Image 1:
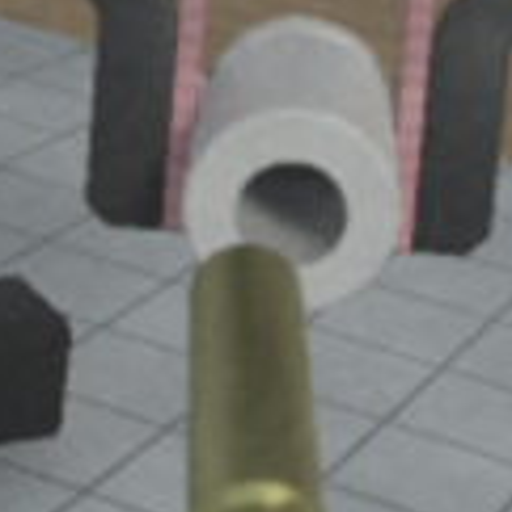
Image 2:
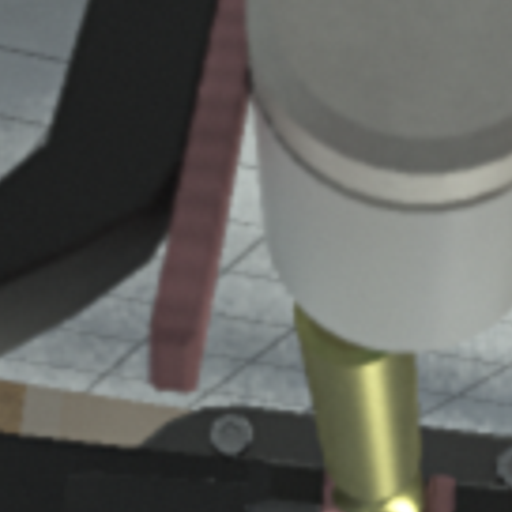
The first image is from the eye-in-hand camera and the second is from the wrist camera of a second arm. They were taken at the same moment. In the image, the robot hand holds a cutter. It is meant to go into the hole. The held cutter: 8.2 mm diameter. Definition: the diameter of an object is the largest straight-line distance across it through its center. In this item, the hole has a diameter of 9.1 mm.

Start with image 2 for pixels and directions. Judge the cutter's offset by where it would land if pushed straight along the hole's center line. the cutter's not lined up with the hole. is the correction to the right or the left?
to the right
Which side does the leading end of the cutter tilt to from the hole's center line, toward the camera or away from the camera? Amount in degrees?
0 degrees
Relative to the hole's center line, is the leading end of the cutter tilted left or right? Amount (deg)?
Left, 3 degrees
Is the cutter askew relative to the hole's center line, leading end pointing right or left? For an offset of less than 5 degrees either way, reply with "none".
none
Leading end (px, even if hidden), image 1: (245, 290)
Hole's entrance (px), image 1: (291, 215)
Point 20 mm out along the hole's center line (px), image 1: (286, 314)
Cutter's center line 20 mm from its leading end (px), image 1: (251, 414)
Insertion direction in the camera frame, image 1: [0.04, -0.47, 0.88]
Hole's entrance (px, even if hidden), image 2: (405, 210)
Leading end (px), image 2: (352, 302)
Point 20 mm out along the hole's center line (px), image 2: (395, 320)
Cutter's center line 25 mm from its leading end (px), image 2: (366, 408)
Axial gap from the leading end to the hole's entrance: 16.7 mm
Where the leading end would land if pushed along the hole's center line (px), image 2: (354, 208)
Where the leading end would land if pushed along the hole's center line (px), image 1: (253, 209)
